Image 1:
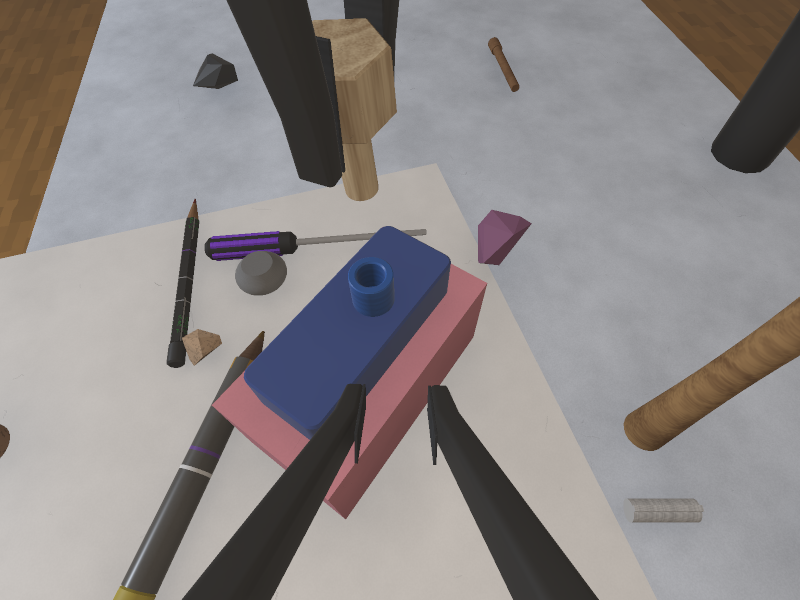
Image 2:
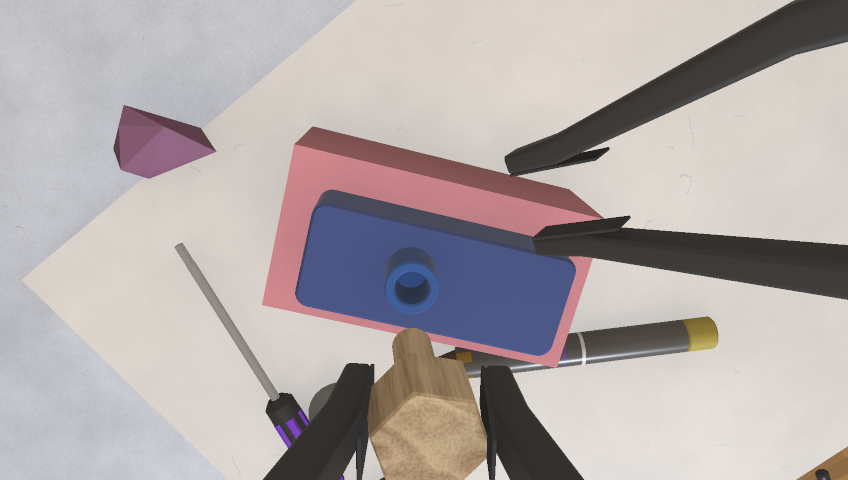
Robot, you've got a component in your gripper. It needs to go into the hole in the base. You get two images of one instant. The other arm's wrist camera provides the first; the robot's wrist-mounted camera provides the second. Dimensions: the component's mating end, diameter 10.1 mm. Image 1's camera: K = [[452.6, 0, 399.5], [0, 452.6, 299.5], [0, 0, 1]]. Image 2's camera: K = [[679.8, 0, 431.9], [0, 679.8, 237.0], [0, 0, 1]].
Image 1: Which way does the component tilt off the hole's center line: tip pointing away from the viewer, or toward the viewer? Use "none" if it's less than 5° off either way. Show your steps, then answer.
If it were straight, the component would be seen about 47° from end-on
It's seen about 44° from end-on
Its back end leans 47 - 44 = 3° toward the viewer, so its tip points away from the viewer
=> none

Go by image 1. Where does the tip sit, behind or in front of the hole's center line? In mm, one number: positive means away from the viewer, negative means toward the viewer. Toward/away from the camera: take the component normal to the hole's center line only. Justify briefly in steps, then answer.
Image 1: tip at (361, 188), hole at (370, 274)
Image 2: tip at (411, 345), hole at (411, 288)
Let g be the gap along the axis, d the offset away from image 1's camera, and s the offset to the right in image 1
s ≈ 0.5 mm
In image 1 it looks 25.8 mm out along the axis: 0.59 g + 0.81 d = 25.8
In image 2 it looks -1.0 mm across the axis (right is positive): -0.9 d - 0.43 s = -1.0
Solving: g = 42.5 mm, d = 0.9 mm
=> 0.9

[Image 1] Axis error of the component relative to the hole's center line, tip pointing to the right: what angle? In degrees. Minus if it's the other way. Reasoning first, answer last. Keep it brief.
Tip at (361, 188)
30 mm back along its center line: (343, 100)
If it were straight, that would be at (351, 96)
The difference has a component of 7.8 px to the left
At about 4.14 px/mm, that's 7.8 / 4.14 = 1.9 mm
Its back end leans asin(1.9 / 30) = 4° that way, so its tip points to the right
=> 4
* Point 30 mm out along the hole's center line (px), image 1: (364, 219)
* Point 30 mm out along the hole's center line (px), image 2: (414, 326)
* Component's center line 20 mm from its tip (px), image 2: (419, 385)
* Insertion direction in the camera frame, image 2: [-0.05, -0.27, 0.96]
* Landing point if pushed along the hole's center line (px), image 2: (408, 288)
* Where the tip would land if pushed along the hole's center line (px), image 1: (371, 272)

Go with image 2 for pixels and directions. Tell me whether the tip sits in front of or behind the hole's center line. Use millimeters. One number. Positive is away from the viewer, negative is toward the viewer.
-0.1

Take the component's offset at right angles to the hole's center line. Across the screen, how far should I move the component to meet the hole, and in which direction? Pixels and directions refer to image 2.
1.0 mm to the right

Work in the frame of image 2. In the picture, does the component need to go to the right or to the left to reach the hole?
It needs to go to the right.
